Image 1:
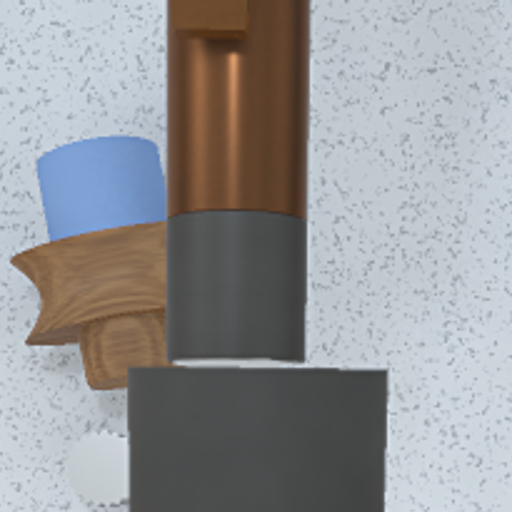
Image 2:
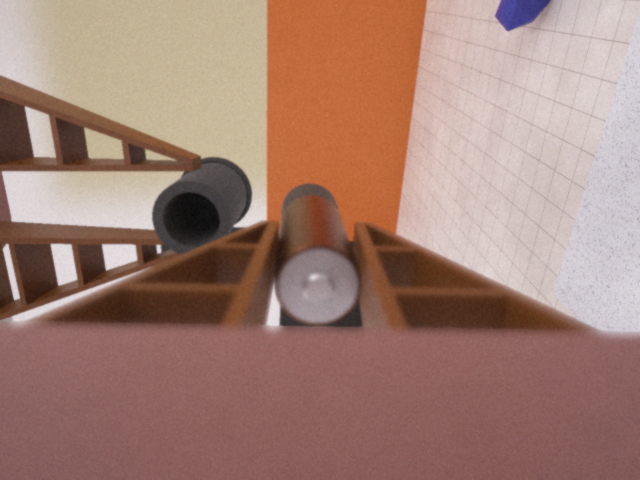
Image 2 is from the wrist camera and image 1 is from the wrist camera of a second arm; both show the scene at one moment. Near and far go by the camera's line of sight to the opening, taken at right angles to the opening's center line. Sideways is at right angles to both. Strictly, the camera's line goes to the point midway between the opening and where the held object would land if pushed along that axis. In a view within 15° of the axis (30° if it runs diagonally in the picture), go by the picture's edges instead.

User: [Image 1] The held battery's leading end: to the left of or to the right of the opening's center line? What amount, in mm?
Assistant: 2 mm left
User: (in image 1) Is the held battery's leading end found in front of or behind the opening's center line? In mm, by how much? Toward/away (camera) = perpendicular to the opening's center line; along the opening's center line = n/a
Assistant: 31 mm behind
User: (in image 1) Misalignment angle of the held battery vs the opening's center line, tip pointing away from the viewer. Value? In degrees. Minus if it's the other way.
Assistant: -3
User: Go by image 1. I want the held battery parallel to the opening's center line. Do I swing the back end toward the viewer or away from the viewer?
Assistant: toward
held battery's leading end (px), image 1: [235, 364]
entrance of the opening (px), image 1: [258, 368]
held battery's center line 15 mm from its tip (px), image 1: [237, 214]
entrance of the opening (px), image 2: [191, 219]
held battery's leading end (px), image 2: [309, 210]
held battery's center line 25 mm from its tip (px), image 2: [313, 239]
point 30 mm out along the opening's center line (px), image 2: [155, 259]
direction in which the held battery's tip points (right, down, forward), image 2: [-0.05, -0.31, 0.95]
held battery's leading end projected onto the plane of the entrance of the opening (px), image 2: [309, 209]
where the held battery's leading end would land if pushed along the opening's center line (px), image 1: [235, 368]
